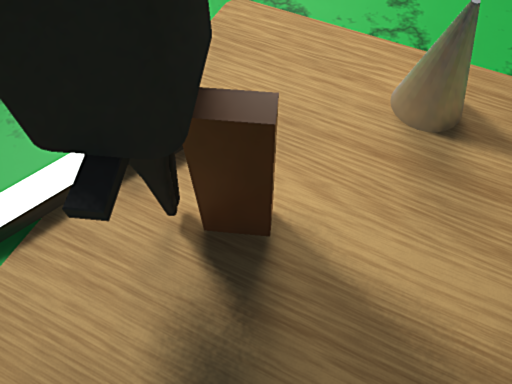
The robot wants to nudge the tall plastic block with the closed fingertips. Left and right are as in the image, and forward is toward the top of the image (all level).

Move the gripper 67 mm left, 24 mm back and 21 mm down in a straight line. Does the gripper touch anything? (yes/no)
yes
